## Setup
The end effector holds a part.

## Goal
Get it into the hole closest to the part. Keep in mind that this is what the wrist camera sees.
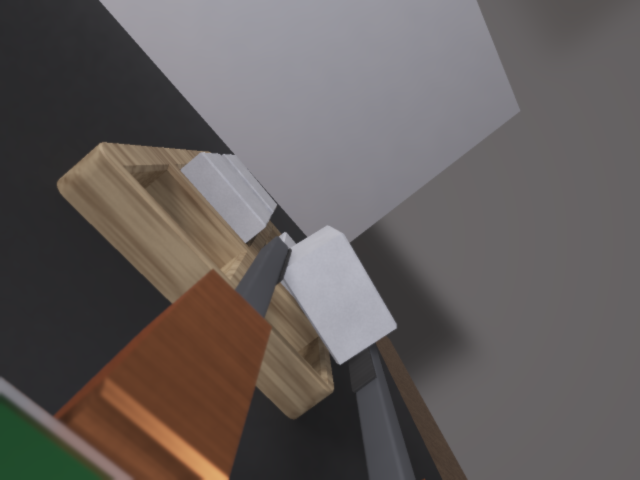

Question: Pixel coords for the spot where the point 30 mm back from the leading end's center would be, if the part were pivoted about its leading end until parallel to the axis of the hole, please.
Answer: (353,270)
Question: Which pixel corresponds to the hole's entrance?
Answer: (289,317)
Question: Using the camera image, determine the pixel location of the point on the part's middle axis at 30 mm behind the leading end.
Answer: (356,274)
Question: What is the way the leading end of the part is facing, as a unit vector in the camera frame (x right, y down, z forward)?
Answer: [-0.85, 0.52, -0.07]
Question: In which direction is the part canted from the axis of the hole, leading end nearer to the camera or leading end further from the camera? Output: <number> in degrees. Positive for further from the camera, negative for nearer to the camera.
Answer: -10
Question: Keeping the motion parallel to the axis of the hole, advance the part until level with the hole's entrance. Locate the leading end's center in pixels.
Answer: (289,318)
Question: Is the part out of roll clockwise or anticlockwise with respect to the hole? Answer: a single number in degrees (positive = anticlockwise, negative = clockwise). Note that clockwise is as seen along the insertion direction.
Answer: -2
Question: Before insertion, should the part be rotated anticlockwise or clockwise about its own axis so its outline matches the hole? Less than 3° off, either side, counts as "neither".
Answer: neither
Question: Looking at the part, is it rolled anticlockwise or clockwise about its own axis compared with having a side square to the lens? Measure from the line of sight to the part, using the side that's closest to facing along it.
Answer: Anticlockwise
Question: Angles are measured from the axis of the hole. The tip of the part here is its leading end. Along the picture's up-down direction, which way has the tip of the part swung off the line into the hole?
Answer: Upward
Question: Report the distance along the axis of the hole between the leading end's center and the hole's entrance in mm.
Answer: 10 mm
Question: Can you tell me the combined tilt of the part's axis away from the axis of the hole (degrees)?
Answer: 11°
